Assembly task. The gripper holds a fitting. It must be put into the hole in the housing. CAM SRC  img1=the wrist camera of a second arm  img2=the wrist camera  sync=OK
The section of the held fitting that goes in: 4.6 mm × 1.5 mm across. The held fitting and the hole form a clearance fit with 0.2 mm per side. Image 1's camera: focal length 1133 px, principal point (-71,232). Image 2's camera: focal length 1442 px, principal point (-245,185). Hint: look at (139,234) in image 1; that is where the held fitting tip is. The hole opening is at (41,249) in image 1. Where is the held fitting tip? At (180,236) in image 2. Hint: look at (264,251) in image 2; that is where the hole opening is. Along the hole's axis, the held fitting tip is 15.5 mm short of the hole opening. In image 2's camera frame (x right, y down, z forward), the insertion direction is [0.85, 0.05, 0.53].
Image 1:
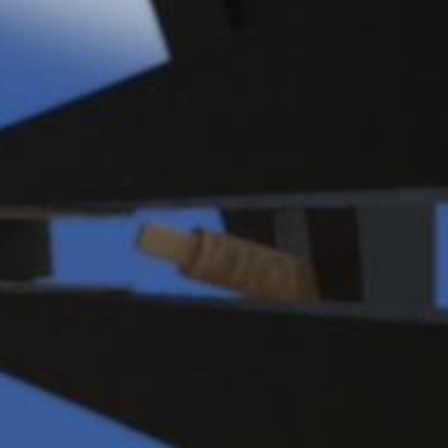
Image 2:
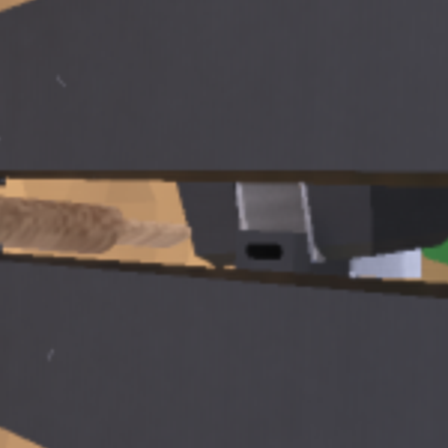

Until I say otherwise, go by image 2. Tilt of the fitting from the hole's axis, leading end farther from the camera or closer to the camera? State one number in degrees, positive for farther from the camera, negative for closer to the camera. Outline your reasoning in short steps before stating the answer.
Leading end at (180,236)
20 mm back along its center line: (5,222)
If it were straight, that would be at (36,229)
The difference has a component of 36.0 px farther from the camera
At about 7.06 px/mm, that's 36.0 / 7.06 = 5.1 mm
Its rear end leans asin(5.1 / 20) = 15° that way, so its leading end points closer to the camera
Answer: -15
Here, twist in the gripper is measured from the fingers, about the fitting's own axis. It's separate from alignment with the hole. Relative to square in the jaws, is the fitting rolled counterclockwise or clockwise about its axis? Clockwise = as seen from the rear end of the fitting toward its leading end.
counterclockwise
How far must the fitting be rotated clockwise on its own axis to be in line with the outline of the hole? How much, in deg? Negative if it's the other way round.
20
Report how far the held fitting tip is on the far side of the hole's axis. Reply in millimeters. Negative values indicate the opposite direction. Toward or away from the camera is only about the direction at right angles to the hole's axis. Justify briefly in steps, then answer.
Image 2: leading end at (180,236), hole at (264,251)
Image 1: leading end at (139,234), hole at (41,249)
Let g be the gap along the axis, d the offset away from image 2's camera, and s the offset downward in image 2
s ≈ -1.1 mm
In image 2 it looks 8.2 mm out along the axis: 0.62 g + 0.78 d = 8.2
In image 1 it looks -1.9 mm across the axis (down is positive): 1.0 d + 0.09 s = -1.9
Solving: g = 15.5 mm, d = -1.8 mm
Answer: -1.8
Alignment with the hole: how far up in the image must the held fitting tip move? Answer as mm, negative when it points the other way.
-1.1
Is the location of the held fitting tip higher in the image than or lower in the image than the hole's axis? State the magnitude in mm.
higher, 1.1 mm
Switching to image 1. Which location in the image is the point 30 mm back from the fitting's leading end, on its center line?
(300,286)
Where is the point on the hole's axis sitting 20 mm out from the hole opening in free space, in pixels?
(160,248)
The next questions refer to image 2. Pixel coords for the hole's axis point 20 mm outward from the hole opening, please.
(135,245)
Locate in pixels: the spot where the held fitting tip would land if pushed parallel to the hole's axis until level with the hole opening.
(278,241)
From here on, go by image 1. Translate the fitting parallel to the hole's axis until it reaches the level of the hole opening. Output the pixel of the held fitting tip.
(46,234)
